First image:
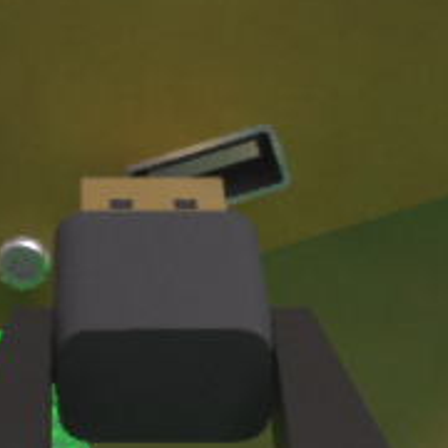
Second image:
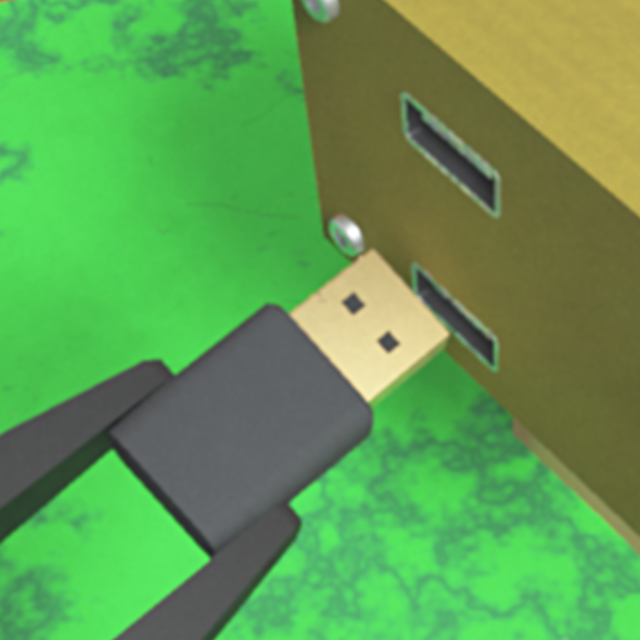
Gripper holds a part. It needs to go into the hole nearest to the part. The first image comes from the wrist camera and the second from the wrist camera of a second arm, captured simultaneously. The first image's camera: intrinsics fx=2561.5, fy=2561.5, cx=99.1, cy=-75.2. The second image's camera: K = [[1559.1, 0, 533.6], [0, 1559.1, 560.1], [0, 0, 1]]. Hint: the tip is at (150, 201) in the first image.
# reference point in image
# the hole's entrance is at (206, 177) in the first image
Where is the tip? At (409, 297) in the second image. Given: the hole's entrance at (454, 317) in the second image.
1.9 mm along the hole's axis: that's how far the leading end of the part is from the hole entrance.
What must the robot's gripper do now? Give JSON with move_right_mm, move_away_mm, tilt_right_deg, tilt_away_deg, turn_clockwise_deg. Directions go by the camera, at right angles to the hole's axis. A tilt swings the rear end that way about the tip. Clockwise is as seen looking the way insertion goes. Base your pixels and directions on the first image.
{"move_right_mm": 4.6, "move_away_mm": -1.9, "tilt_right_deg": -4, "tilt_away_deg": -4, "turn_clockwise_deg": -19}

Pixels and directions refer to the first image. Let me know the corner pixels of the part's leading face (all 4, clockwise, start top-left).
(79, 176), (222, 176), (221, 225), (79, 225)

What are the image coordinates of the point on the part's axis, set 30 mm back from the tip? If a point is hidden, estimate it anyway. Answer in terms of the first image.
(163, 367)

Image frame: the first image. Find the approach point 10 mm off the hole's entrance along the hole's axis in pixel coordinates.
(204, 218)

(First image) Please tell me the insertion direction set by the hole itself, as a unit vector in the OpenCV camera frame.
[0.06, -0.24, 0.97]

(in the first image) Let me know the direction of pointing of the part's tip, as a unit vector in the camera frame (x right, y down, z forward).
[-0.01, -0.30, 0.95]

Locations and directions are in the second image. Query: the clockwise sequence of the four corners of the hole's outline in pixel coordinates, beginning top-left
(415, 265), (494, 339), (494, 368), (417, 295)

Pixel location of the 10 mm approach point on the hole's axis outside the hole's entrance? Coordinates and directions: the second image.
(379, 368)

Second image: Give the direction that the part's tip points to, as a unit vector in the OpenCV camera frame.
[0.71, -0.64, 0.28]

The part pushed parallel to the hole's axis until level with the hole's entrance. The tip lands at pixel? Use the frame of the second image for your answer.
(423, 288)

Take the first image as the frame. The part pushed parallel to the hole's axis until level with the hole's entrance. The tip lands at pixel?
(151, 193)
